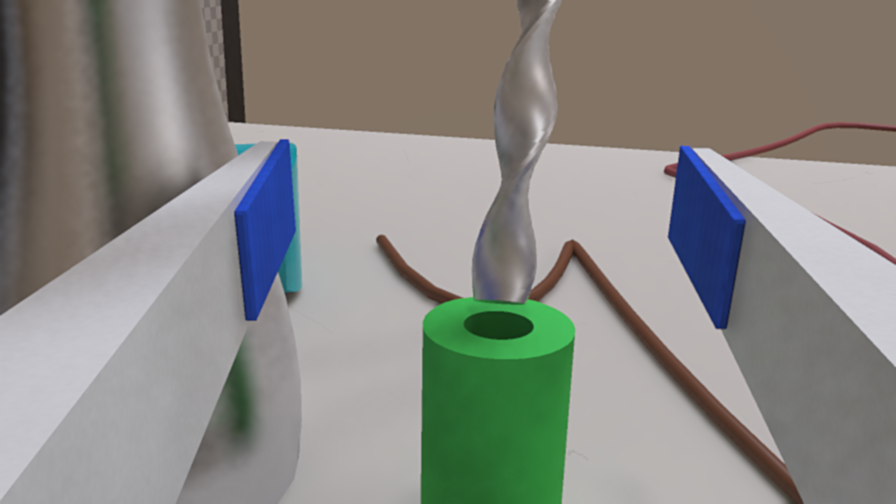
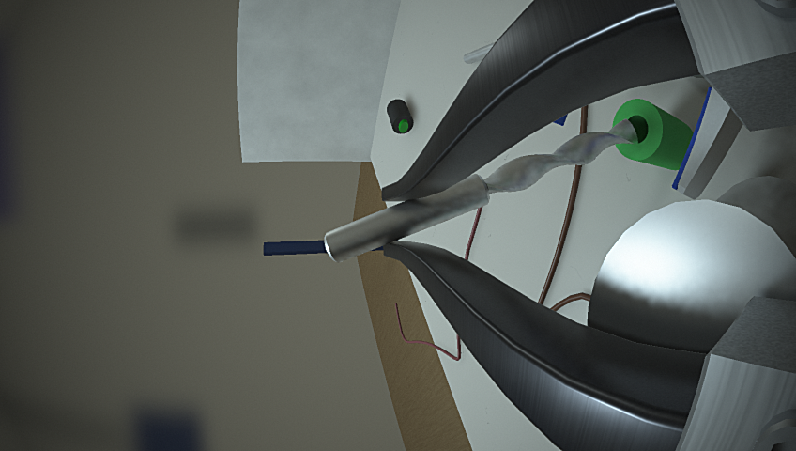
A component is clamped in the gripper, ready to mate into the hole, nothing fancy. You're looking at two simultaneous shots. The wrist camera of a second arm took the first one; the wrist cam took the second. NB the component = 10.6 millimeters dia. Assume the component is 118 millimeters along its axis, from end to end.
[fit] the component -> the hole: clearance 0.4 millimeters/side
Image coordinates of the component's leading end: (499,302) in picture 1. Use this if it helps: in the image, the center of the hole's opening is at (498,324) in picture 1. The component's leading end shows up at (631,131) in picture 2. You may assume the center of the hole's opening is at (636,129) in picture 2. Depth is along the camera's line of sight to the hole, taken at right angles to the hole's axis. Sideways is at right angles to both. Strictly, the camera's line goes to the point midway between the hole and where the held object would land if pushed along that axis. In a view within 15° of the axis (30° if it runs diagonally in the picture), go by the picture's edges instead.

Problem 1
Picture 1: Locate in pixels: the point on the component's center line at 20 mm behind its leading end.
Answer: (515,182)
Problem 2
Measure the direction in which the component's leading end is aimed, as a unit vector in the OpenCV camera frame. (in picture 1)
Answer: [-0.14, 0.98, -0.15]
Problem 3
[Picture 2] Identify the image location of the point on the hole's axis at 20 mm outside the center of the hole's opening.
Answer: (609,119)
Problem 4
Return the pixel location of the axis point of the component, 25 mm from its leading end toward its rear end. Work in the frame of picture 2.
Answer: (583,149)
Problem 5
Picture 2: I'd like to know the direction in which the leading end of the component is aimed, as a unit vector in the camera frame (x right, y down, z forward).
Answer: [0.93, -0.37, -0.05]
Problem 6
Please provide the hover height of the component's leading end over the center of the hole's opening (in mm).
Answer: 3
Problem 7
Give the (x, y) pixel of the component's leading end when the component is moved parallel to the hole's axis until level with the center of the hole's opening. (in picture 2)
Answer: (635,132)
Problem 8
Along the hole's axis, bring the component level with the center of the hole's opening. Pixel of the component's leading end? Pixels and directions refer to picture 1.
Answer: (498,321)
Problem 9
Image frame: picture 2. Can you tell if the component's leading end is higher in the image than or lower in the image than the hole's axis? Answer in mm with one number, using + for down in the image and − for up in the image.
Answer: 1
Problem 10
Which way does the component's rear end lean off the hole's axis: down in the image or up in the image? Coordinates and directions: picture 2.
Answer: down
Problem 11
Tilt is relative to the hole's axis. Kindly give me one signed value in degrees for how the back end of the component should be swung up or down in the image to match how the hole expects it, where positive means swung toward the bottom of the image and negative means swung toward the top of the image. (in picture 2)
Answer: -28°
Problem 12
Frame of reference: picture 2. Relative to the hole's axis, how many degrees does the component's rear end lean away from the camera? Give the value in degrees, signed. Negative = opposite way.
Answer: 10
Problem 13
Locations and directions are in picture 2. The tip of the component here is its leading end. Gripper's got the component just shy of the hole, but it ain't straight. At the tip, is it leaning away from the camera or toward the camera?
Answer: Toward
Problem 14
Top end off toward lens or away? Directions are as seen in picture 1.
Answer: away
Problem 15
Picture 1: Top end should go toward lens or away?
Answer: toward
